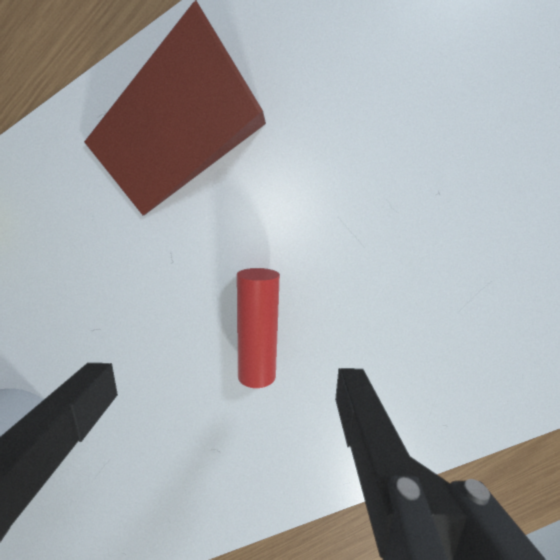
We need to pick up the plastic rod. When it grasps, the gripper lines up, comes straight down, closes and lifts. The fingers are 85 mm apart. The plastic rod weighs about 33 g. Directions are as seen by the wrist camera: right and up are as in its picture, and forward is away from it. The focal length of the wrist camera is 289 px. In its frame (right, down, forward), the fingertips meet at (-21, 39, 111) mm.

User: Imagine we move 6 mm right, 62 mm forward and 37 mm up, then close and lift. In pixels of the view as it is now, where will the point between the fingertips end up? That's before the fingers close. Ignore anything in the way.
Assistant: (256, 283)

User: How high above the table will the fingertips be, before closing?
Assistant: 14 mm

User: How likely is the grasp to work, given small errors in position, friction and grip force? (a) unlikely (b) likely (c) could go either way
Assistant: b
